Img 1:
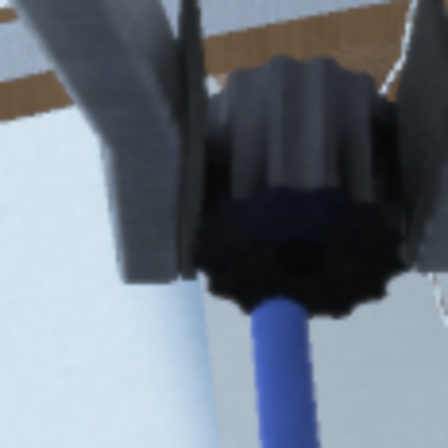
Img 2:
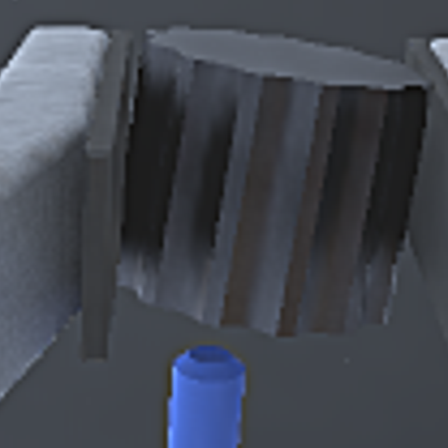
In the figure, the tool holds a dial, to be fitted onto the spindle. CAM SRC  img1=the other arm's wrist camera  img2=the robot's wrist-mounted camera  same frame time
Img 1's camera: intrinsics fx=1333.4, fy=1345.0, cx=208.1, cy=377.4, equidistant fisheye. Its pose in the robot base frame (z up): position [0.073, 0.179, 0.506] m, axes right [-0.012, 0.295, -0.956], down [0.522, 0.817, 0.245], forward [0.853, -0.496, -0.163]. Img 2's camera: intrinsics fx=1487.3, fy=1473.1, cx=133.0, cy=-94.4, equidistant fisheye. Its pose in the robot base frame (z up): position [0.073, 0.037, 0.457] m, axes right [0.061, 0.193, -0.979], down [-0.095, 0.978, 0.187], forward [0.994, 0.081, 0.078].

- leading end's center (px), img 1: x=299, y=257
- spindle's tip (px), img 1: x=277, y=307
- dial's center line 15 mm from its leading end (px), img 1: x=299, y=171
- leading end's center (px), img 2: x=249, y=286
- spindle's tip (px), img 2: x=210, y=354
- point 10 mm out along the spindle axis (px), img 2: x=217, y=261
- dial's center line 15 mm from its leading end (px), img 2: x=275, y=138
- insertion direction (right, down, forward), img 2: [-0.05, 0.99, 0.13]
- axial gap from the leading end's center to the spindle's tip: 7.5 mm
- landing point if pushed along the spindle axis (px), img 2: x=243, y=355
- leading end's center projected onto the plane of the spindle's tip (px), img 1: x=304, y=308
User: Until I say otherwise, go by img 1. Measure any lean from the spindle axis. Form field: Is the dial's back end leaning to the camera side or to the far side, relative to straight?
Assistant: The back end leans 5.5° to the far side.
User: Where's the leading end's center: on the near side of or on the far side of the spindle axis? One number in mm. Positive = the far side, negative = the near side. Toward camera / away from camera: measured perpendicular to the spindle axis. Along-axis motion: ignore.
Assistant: +0.6
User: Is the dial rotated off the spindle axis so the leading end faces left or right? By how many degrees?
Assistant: 4.9° left
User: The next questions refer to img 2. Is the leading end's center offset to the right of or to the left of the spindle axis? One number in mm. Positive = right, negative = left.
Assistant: +3.3
